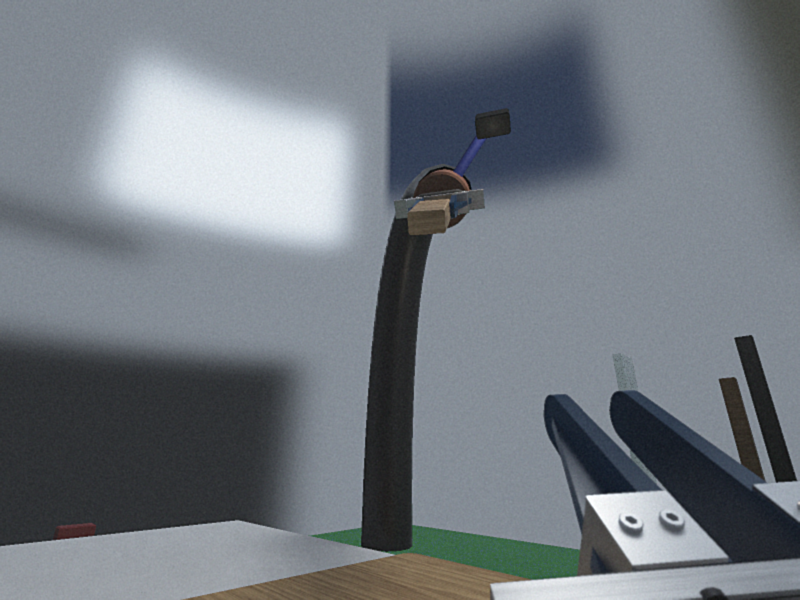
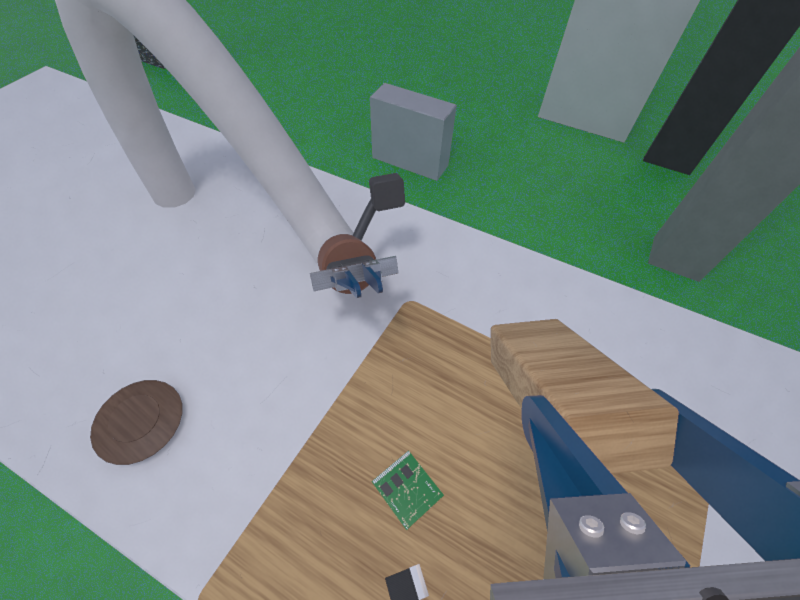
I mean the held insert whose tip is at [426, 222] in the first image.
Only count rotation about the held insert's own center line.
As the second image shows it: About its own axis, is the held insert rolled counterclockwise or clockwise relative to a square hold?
counterclockwise
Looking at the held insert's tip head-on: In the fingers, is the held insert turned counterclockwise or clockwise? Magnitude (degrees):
clockwise, 3°
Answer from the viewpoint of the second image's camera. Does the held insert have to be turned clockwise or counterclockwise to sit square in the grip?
clockwise
